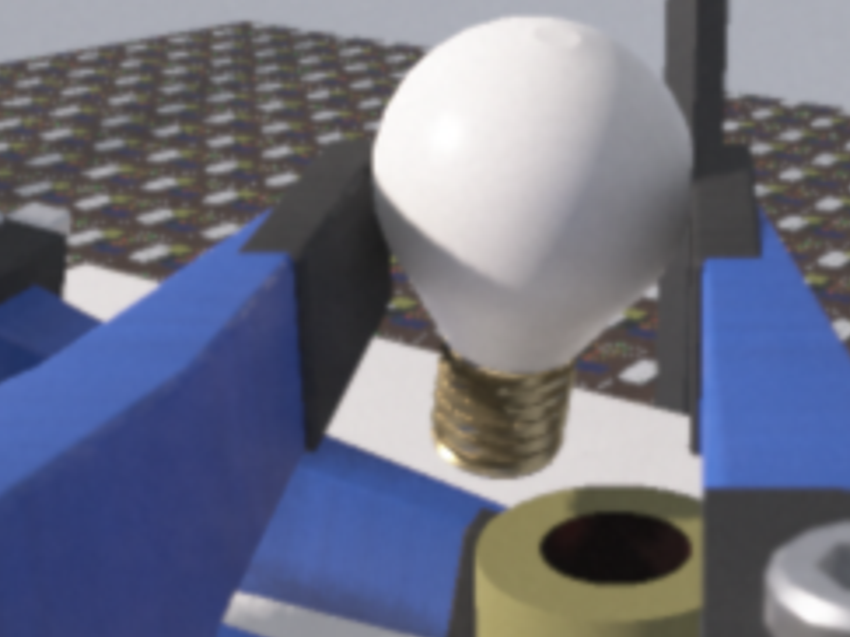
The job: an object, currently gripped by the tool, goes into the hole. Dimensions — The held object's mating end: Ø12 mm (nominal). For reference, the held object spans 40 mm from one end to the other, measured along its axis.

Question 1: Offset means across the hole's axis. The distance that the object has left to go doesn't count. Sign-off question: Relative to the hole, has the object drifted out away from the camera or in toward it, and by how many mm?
Out away from the camera, 8.1 mm
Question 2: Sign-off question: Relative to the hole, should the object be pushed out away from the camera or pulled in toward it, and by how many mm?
In toward the camera, 8.1 mm
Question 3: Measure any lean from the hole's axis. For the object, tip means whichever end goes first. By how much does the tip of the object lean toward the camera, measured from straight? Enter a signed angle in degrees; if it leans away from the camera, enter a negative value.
-15°
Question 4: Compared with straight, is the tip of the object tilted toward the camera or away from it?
The tip is tilted 15° away from the camera.
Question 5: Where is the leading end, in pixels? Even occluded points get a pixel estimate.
(496, 438)
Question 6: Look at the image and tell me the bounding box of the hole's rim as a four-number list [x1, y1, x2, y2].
[538, 510, 692, 586]
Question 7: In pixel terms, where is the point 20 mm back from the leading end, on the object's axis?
(524, 250)
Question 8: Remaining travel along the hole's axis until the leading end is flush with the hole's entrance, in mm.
6.5 mm
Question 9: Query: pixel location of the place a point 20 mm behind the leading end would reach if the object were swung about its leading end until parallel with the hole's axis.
(494, 221)
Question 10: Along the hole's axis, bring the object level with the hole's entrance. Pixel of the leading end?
(496, 504)
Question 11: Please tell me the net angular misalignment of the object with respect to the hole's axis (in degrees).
17°
